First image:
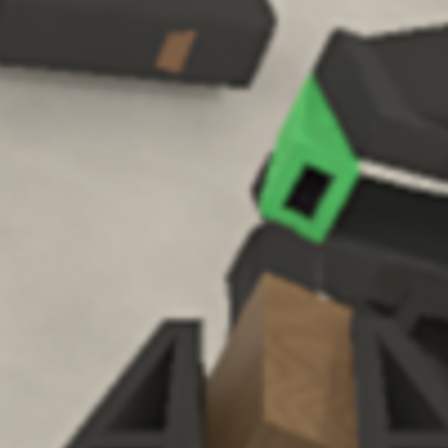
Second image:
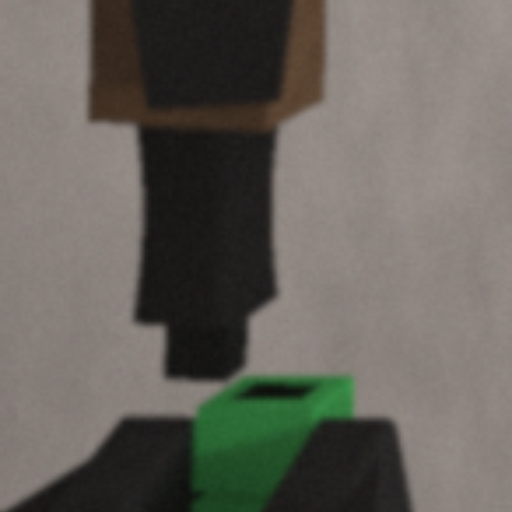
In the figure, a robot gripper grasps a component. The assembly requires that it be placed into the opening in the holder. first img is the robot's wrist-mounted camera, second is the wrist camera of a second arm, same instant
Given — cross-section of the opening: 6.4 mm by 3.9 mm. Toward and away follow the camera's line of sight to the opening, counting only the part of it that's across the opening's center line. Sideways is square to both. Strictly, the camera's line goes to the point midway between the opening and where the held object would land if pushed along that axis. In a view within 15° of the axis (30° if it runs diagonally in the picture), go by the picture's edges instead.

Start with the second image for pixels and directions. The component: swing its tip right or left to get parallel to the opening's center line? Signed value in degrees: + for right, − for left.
-1
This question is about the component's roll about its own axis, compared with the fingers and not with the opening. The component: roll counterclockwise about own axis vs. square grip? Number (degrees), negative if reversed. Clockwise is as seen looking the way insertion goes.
-26
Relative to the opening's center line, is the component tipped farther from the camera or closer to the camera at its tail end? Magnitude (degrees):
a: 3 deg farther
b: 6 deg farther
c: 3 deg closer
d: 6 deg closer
d
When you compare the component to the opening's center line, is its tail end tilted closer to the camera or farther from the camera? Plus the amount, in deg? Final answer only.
6 deg closer
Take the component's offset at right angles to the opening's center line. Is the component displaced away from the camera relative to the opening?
Yes
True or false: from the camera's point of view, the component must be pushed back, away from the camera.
False
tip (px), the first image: [274, 242]
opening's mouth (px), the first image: [308, 191]
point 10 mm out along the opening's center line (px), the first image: [300, 231]
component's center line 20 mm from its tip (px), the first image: [274, 330]
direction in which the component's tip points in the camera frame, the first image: [0.02, -0.51, 0.86]
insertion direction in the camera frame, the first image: [0.13, -0.50, 0.86]
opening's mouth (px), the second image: [277, 391]
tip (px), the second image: [206, 373]
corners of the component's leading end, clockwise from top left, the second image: [163, 380], [186, 363], [247, 367], [226, 383]
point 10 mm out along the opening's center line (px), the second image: [281, 278]
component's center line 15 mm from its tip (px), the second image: [208, 211]
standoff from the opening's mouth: 1 mm
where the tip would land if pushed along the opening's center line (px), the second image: [205, 387]
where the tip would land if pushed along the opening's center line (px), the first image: [275, 237]
